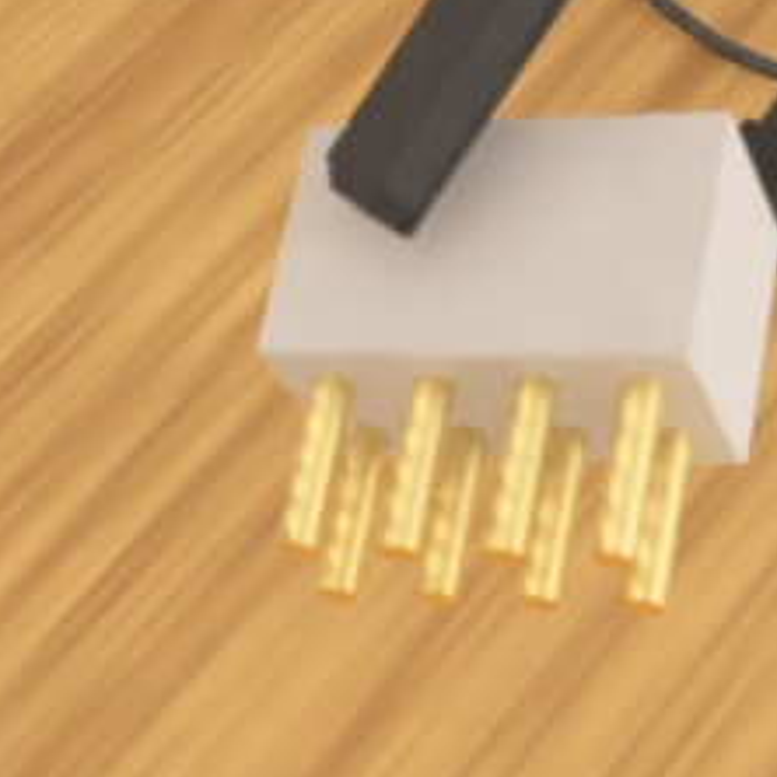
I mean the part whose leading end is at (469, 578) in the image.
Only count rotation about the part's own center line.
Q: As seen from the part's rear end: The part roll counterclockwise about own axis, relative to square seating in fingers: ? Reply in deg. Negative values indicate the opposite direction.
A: 27
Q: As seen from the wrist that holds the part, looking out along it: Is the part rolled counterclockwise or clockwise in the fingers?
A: Counterclockwise
